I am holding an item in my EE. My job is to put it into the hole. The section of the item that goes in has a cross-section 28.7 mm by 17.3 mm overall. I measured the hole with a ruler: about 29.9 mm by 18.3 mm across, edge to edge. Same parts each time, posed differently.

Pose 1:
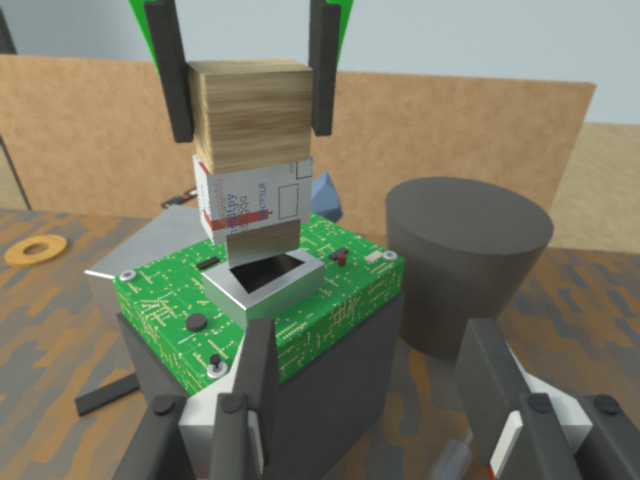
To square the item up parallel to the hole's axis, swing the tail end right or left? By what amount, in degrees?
Left, 1.7°
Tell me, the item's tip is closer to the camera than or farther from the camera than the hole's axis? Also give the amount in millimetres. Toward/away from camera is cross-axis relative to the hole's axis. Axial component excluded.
Closer, 0.4 mm
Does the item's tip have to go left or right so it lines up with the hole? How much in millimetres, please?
Right, 2.4 mm
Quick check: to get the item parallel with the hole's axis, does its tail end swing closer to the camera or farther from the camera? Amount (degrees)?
Farther, 2.1°

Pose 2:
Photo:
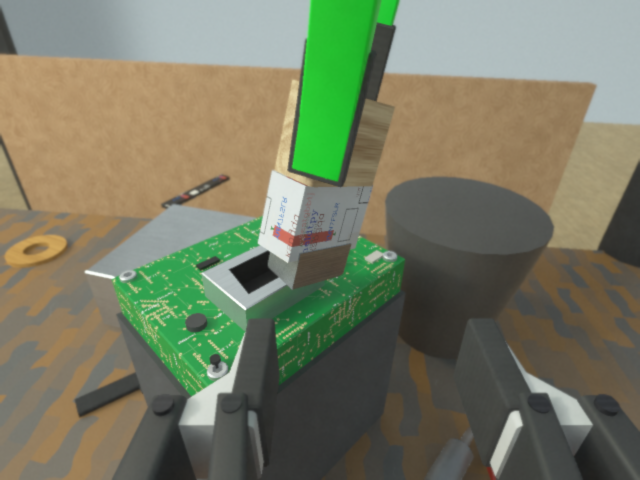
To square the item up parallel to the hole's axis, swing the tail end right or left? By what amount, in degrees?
Left, 13.0°
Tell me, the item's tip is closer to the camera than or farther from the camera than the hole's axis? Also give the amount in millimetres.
Closer, 10.5 mm
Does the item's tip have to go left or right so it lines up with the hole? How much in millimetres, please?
Left, 15.2 mm
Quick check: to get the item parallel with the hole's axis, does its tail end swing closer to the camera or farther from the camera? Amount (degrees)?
Closer, 10.7°

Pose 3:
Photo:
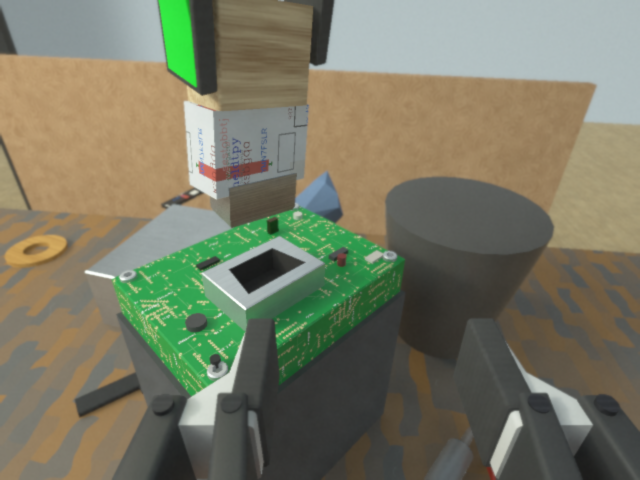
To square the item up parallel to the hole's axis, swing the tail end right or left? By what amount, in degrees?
Left, 4.1°
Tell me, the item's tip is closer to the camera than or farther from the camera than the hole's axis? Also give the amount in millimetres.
Closer, 2.5 mm
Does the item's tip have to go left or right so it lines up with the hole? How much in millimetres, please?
Right, 4.1 mm
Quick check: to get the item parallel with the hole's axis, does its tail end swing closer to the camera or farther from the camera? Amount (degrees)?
Closer, 4.3°

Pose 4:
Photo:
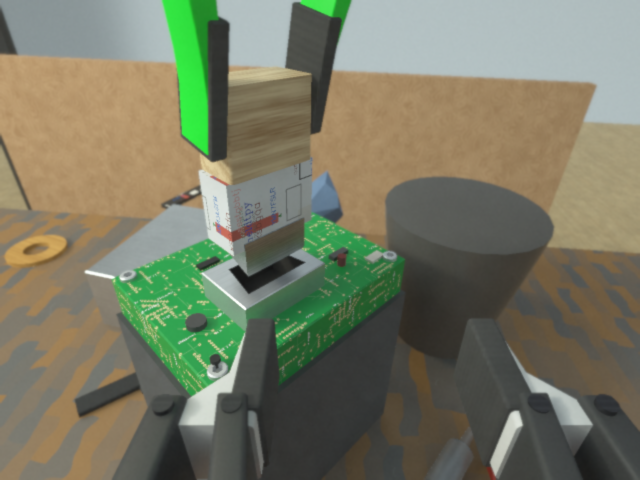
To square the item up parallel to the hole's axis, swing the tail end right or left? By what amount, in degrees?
0.0°
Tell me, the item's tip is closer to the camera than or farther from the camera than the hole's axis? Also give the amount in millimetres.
0.0 mm
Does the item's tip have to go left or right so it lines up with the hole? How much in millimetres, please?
0.0 mm
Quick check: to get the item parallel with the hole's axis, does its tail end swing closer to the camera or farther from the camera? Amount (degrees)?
0.0°

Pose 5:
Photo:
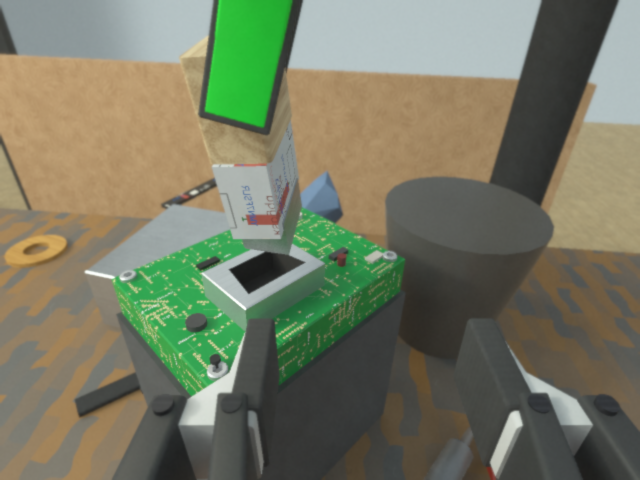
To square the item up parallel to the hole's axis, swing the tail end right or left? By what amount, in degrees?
Right, 7.5°
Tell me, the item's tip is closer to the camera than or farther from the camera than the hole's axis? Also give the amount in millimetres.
Closer, 3.7 mm
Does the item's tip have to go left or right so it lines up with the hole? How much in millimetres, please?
Left, 4.5 mm
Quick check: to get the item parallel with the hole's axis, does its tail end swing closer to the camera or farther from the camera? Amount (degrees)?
Farther, 6.0°

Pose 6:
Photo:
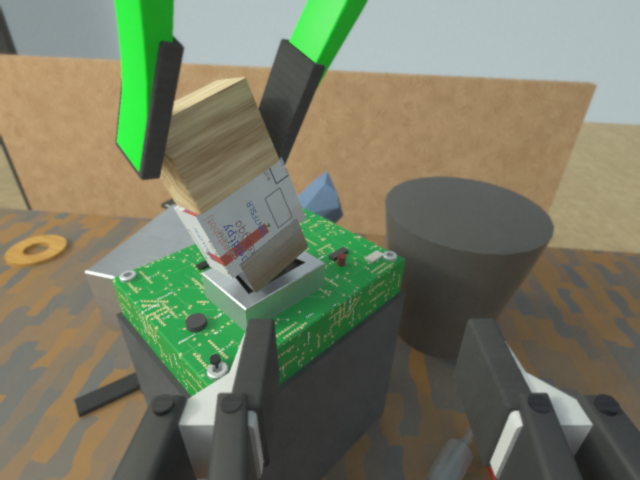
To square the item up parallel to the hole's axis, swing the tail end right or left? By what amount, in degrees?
Right, 19.5°
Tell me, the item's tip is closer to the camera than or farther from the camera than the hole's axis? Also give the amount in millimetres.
Closer, 4.2 mm
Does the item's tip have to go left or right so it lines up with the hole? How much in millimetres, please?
Left, 2.4 mm

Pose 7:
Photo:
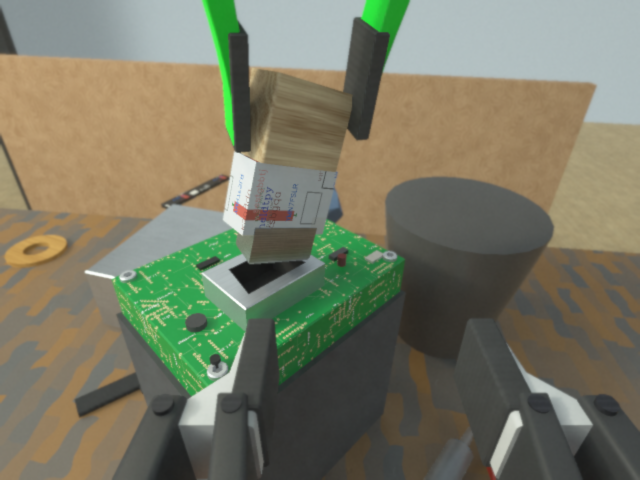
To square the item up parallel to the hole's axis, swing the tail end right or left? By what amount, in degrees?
Left, 13.9°
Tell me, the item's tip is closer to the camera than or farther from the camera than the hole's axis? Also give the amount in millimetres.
Farther, 1.3 mm
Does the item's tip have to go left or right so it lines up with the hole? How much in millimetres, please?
Left, 2.2 mm
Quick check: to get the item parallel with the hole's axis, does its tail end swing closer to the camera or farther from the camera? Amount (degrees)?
Closer, 12.4°

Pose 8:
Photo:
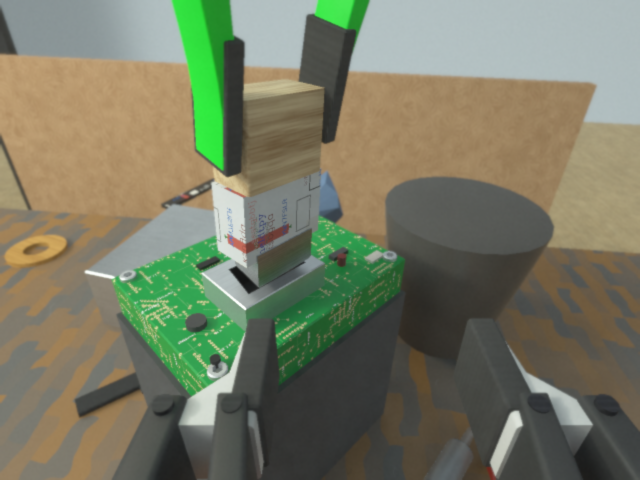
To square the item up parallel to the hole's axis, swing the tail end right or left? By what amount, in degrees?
Left, 1.8°
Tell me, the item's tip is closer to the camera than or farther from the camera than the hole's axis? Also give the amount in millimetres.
Closer, 3.1 mm
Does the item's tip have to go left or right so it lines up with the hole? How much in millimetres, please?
Left, 2.6 mm
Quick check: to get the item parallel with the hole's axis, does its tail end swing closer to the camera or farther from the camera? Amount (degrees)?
Closer, 1.1°
